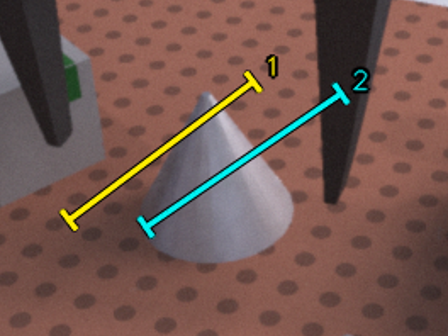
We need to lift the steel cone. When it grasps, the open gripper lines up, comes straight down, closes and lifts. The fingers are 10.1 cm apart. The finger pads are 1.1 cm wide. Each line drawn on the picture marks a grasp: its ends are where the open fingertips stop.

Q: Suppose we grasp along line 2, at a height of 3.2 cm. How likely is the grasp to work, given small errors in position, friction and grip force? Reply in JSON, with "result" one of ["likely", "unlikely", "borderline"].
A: {"result": "unlikely"}
